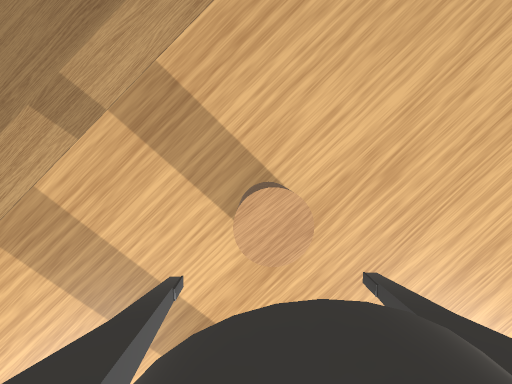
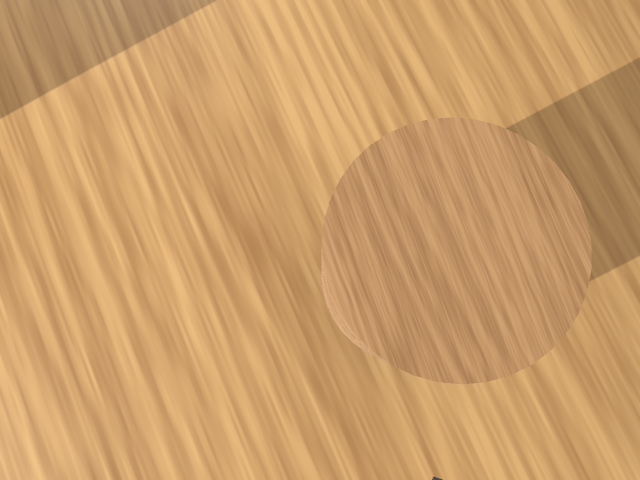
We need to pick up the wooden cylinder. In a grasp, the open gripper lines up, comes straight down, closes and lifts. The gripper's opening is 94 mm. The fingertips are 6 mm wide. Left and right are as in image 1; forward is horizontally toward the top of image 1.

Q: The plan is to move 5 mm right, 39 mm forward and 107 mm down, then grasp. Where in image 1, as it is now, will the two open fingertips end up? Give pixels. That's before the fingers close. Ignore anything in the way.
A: (218, 189) and (320, 187)

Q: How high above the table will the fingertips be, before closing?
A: 54 mm

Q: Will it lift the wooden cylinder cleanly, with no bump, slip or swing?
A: No.
